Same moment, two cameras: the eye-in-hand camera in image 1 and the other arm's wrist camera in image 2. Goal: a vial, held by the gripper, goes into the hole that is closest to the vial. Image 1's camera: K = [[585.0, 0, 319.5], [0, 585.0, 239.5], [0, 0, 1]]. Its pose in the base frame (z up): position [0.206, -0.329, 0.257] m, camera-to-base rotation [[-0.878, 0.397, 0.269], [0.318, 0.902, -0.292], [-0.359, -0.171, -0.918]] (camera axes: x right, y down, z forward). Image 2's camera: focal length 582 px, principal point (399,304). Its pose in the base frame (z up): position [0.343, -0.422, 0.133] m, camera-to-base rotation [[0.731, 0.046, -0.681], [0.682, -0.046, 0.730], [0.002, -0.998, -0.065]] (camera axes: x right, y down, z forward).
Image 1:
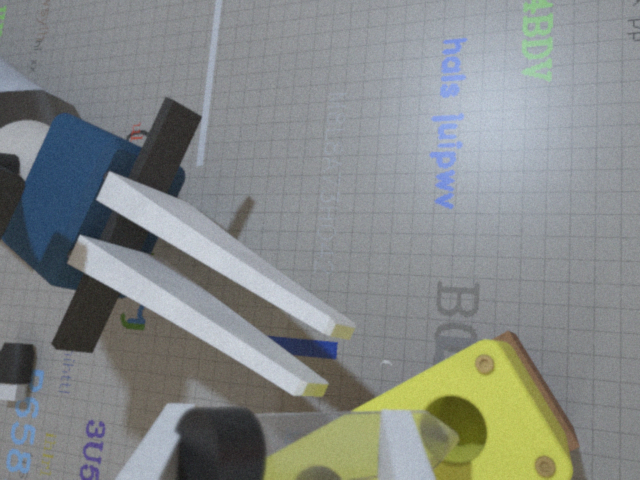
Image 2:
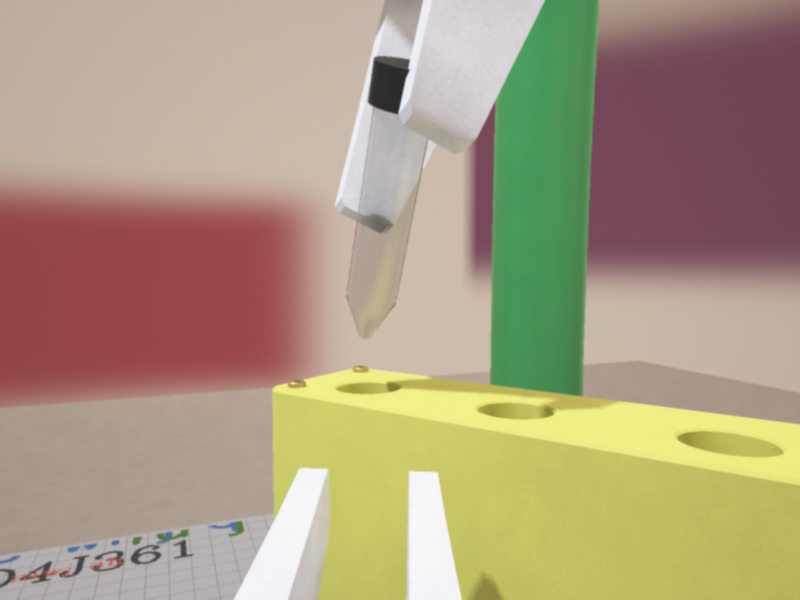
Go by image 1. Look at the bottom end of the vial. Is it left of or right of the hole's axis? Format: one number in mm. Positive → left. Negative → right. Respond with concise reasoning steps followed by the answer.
Leading end at (453,438), hole at (452,430)
Gap along the axis ≈ 13.2 mm
Pushed straight in, it lands at (460,430)
Its miss has a component of 8.3 px right
Scale that way ≈ 4.06 px/mm
Offset = 8.3 / 4.06 = 2.0 mm
Final answer: -2.0

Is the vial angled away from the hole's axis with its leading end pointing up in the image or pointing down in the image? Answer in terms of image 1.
down

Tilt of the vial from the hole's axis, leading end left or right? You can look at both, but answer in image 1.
right

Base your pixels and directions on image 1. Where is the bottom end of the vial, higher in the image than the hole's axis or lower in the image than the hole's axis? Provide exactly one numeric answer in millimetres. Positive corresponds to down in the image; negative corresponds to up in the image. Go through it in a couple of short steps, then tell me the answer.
Leading end at (453,438), hole at (452,430)
Gap along the axis ≈ 13.2 mm
Pushed straight in, it lands at (460,430)
Its miss has a component of 0.2 px down in the image
Scale that way ≈ 4.17 px/mm
Offset = 0.2 / 4.17 = 0.0 mm
Final answer: 0.0

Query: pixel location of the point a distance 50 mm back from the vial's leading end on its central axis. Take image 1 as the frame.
(279,451)

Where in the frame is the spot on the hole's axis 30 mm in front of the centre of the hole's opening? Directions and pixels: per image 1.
(430,448)

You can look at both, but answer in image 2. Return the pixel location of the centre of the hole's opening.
(367,386)

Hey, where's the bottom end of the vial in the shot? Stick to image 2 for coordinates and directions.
(364,335)

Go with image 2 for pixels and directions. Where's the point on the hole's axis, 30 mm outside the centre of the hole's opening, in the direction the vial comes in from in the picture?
(367,271)

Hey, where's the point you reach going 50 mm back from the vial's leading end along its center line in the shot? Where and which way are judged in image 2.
(397,146)

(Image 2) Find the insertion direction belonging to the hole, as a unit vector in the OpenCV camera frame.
[0.00, 1.00, 0.06]

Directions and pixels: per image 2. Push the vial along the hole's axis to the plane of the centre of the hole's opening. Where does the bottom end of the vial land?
(364,385)
